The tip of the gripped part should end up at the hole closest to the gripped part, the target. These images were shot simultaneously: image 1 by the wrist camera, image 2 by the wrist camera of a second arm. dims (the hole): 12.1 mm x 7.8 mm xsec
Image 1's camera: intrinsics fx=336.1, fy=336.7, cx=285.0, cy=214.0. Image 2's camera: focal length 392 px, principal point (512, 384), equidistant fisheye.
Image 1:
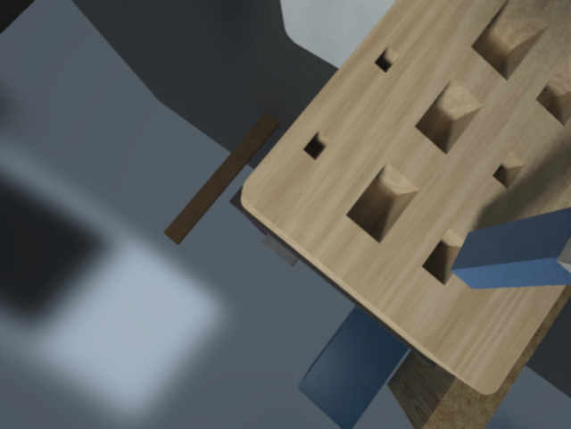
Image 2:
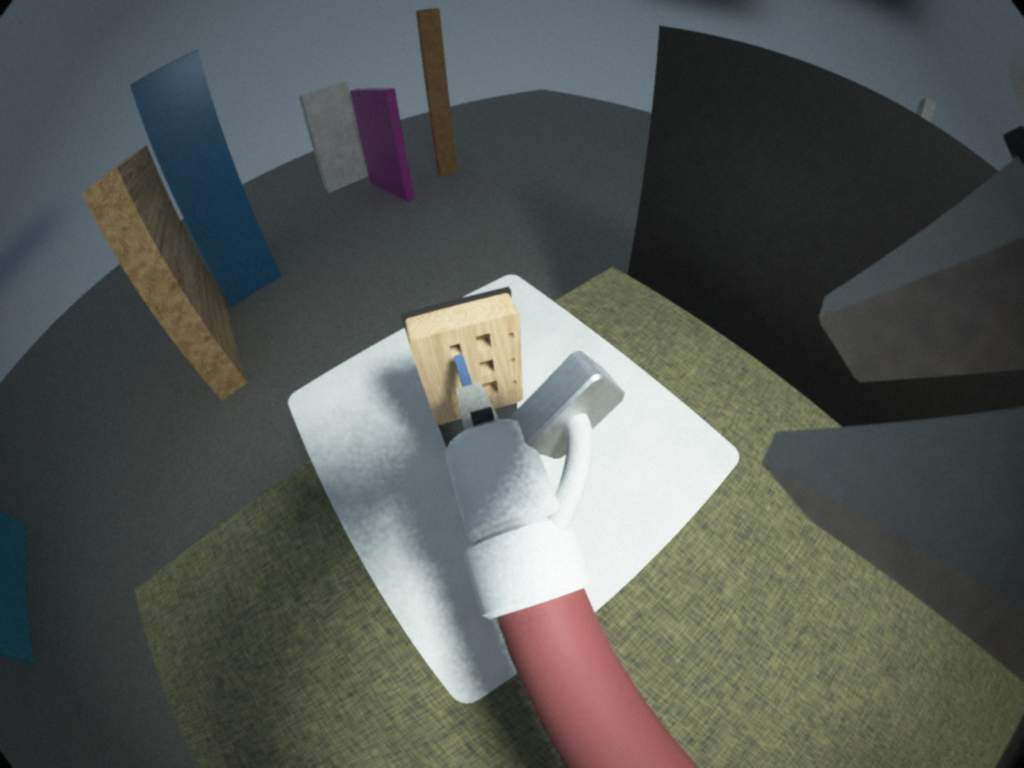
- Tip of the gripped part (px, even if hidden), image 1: (468, 260)
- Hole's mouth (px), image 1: (446, 256)
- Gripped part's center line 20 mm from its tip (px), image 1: (560, 246)
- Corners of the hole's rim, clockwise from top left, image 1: (449, 228), (471, 247), (444, 285), (421, 266)
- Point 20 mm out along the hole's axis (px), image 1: (511, 266)
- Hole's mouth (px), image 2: (456, 350)
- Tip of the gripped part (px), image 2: (458, 357)
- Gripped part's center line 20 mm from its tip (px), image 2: (466, 381)
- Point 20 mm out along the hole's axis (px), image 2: (462, 370)
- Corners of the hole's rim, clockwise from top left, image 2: (449, 346), (460, 343), (462, 354), (452, 357)
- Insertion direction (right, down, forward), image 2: [-0.31, -0.74, 0.60]
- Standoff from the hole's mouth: 8 mm
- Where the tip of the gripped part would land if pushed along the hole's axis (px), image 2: (455, 350)
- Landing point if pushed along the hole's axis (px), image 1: (446, 257)

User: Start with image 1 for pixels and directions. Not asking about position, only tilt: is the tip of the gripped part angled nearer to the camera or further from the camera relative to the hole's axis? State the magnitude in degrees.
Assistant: Nearer, 6°

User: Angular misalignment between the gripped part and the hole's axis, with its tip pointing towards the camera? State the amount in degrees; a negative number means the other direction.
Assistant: 6

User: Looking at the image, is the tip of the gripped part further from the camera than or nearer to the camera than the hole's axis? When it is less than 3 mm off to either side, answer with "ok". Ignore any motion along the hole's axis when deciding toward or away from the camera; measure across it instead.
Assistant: ok

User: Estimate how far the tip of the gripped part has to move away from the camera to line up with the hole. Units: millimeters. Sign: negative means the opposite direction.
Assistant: 0

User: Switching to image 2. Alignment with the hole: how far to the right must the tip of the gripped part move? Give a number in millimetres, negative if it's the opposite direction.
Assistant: 0

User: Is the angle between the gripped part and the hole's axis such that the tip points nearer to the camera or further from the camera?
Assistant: Nearer

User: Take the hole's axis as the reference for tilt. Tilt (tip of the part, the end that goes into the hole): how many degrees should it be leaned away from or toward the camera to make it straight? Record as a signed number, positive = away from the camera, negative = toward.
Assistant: 15°
